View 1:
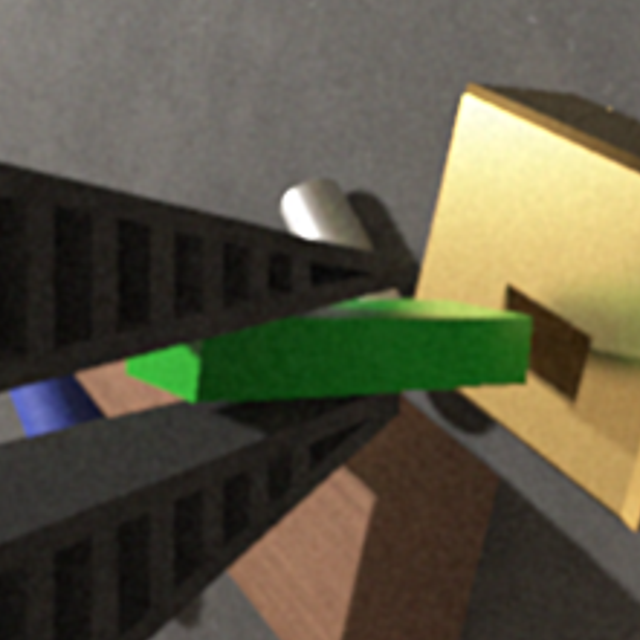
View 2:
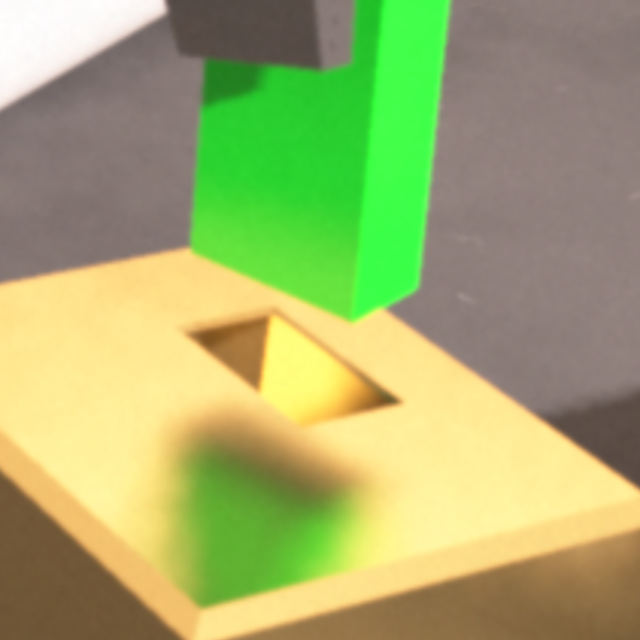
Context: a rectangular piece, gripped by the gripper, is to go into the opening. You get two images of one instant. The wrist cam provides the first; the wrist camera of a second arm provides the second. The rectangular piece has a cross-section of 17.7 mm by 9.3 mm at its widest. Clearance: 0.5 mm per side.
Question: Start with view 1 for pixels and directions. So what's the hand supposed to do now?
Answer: Tilt the rectangular piece's back end 3° down in the image, pivoting on its leading end. Turn it 17° clockwise, as seen from its back end. Shift the rectangular piece 1.0 mm down in the image. Then guide it straight in.
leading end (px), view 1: [486, 340]
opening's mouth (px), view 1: [539, 343]
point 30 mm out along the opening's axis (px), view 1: [377, 358]
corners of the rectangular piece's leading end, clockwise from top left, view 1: [450, 300], [532, 317], [526, 384], [444, 362]
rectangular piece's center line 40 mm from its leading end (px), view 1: [246, 345]
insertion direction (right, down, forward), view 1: [0.77, 0.07, 0.63]
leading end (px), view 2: [302, 270]
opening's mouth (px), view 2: [287, 364]
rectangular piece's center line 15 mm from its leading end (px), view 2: [316, 116]
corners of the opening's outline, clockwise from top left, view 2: [181, 328], [273, 309], [397, 401], [303, 423]
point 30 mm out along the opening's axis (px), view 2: [332, 55]
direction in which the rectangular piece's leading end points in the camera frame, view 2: [-0.02, 0.90, 0.43]
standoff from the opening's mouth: 10.0 mm
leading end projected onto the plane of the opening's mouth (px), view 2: [288, 370]
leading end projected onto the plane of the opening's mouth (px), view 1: [536, 336]
